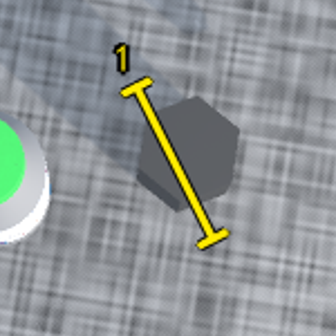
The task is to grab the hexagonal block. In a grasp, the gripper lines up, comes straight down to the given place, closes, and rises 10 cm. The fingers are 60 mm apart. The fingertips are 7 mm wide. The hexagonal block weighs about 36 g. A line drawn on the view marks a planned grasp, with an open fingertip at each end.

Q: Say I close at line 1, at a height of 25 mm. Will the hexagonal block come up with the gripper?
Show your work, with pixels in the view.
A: Open fingertips: [136, 87] and [212, 238]
Way in: clear.
The fingers overlap it by 19 mm from their tips.
Width at the pads: 32 mm
Once gripped, the pads press on it head-on.
Weight: about 36 g
Center of mass: [186, 155], 5 mm horizontally from the middle of where it's gripped
The pads can hold that.
Answer: Yes.
